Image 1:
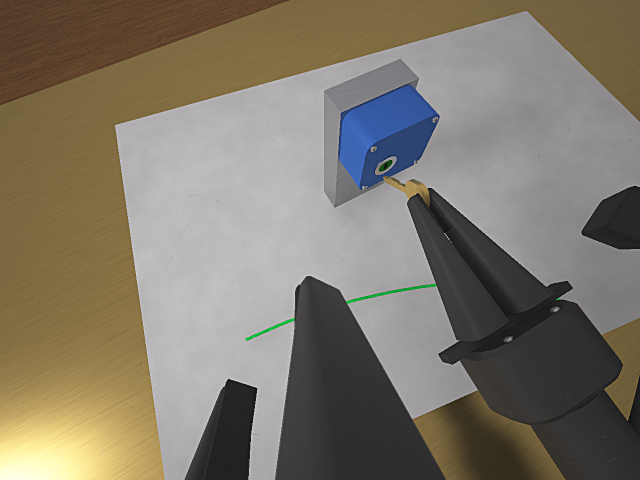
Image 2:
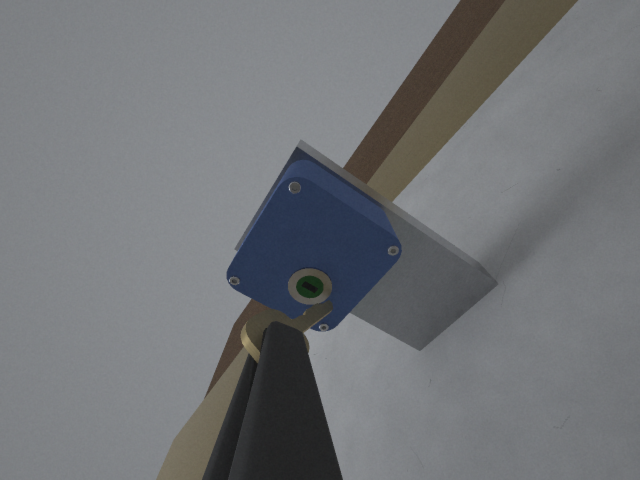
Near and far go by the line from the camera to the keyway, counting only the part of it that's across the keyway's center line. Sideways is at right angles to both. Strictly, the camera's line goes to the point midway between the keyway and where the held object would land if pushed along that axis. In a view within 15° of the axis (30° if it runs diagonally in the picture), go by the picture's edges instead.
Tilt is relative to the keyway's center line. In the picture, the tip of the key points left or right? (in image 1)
left
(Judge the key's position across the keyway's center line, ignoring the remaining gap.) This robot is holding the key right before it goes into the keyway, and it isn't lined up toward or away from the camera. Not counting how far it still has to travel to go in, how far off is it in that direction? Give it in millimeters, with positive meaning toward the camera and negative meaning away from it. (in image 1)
-9.5 mm
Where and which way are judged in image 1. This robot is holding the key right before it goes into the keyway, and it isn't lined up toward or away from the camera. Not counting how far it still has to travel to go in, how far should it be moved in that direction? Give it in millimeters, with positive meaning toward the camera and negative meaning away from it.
+9.5 mm
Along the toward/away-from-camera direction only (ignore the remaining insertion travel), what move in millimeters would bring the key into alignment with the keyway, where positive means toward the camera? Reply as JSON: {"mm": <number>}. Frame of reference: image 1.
{"mm": 9.5}
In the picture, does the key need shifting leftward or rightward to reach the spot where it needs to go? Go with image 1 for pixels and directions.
It needs shifting rightward.
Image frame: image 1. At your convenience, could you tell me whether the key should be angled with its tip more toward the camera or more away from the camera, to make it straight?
Toward
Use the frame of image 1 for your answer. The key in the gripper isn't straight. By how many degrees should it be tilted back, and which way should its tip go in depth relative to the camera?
29°, tip toward the camera
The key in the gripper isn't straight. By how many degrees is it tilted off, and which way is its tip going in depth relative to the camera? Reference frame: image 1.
29°, tip away from the camera
